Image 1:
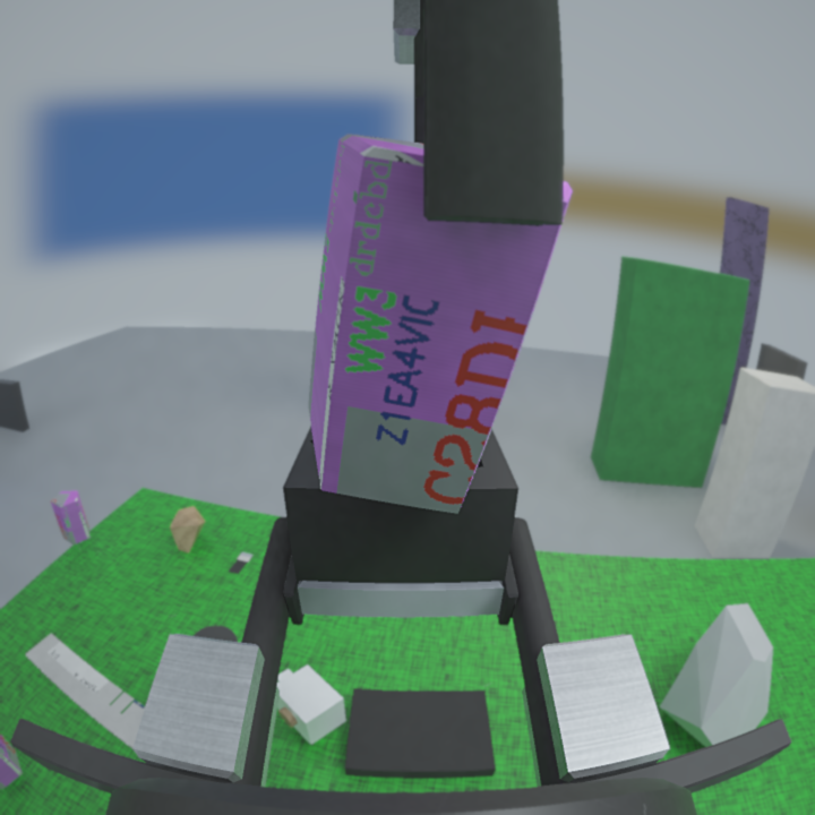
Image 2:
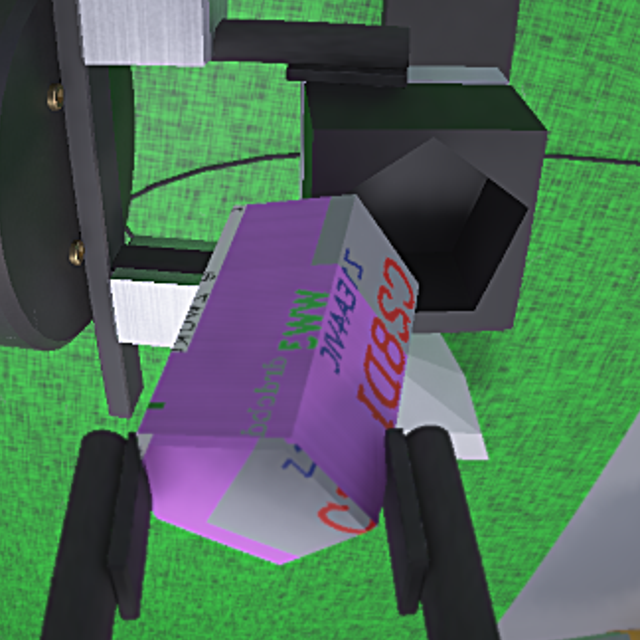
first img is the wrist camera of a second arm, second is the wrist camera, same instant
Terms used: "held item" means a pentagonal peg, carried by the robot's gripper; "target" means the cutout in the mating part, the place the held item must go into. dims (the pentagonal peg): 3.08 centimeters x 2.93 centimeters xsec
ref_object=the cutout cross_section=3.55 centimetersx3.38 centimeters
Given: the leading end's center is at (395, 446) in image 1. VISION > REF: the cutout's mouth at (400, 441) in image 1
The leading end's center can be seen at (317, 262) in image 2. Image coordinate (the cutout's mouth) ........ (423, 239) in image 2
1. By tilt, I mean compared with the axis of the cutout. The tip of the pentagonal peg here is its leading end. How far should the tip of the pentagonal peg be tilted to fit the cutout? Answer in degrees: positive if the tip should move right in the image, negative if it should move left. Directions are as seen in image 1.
+10°

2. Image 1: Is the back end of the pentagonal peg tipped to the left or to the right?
right

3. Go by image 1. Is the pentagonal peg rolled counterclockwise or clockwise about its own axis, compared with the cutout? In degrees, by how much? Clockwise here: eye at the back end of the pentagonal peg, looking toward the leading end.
clockwise, 20°

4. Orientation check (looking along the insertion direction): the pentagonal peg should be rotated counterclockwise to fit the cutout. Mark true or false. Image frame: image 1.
True

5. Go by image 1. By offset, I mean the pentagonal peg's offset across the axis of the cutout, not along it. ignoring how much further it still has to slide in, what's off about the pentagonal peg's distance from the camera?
it's too close

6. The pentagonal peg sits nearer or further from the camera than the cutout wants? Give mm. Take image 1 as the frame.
Nearer, 18 mm.

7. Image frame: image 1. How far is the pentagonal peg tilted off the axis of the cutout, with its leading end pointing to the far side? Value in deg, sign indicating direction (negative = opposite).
16

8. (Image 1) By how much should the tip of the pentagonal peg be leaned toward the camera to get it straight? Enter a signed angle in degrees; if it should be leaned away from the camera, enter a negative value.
16°
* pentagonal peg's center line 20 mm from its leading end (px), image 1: (421, 334)
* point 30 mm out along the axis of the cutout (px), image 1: (401, 291)
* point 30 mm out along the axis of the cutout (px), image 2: (463, 353)
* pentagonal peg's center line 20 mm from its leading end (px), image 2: (289, 358)
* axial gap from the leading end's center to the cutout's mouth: 8 mm
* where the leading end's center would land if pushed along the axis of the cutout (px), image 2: (313, 237)
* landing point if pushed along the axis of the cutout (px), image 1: (396, 487)

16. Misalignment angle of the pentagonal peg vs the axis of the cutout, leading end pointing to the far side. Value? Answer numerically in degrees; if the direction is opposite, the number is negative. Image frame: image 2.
-6

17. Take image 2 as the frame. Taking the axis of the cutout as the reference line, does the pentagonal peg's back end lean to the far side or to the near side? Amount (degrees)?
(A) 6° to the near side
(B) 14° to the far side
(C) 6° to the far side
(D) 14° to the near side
C
